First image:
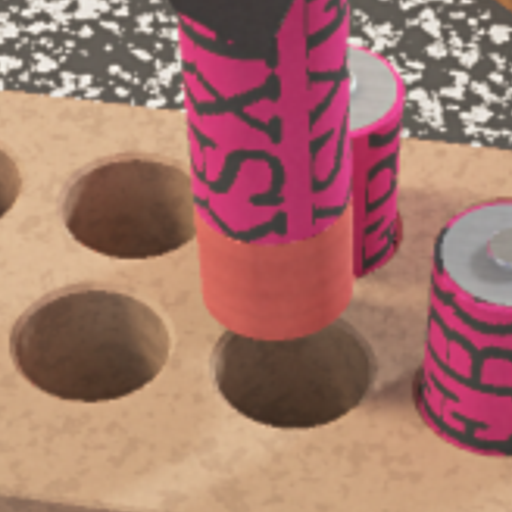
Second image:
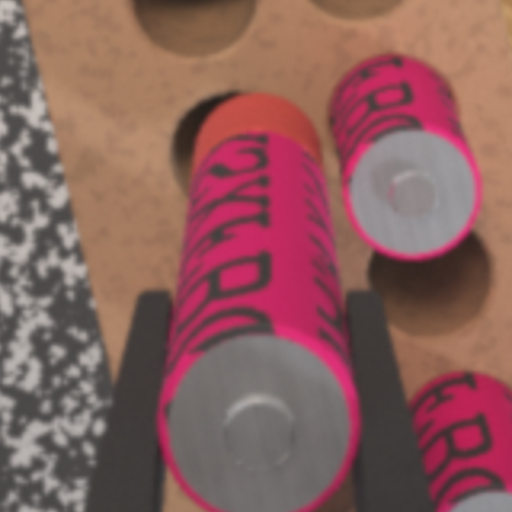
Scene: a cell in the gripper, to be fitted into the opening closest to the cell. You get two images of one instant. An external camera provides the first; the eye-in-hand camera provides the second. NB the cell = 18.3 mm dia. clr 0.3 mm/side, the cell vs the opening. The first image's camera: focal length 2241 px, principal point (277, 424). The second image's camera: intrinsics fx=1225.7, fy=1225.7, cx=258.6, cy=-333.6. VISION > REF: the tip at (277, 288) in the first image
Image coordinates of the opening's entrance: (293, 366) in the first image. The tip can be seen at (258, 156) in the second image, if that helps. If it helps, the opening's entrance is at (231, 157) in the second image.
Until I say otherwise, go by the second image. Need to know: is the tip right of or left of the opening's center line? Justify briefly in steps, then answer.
Tip at (258, 156), opening at (231, 157)
Gap along the axis ≈ 8.2 mm
Pushed straight in, it lands at (258, 132)
Its miss has a component of 26.2 px right
Scale that way ≈ 6.66 px/mm
Offset = 26.2 / 6.66 = 3.9 mm
So: right

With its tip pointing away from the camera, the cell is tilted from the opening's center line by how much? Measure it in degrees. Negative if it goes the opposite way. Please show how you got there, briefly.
If it were straight, the cell would be seen about 24° from end-on
It's seen about 21° from end-on
Its tail end leans 24 - 21 = 3° toward the camera, so its tip points away from the camera
So: +3

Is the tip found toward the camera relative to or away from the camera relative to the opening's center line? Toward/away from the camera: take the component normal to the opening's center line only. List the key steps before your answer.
The second image: tip at (258, 156), opening at (231, 157)
The first image: tip at (277, 288), opening at (293, 366)
Let g be the gap along the axis, d the offset away from the second image's camera, and s the offset to the right in the second image
s ≈ 3.9 mm
In the second image it looks -0.3 mm out along the axis: 0.4 g + 0.91 d - 0.02 s = -0.3
In the first image it looks 9.4 mm out along the axis: 0.68 g - 0.28 d + 0.68 s = 9.4
Solving: g = 8.3 mm, d = -3.9 mm
So: toward

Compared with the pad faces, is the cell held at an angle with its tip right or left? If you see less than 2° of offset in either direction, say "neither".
neither
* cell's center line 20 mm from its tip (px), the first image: (270, 161)
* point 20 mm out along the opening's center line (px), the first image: (295, 248)
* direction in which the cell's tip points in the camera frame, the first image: [0.04, 0.68, 0.73]
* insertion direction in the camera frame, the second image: [0.00, -0.04, 1.00]
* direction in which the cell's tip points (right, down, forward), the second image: [0.00, 0.02, 1.00]
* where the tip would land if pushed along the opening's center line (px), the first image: (277, 335)
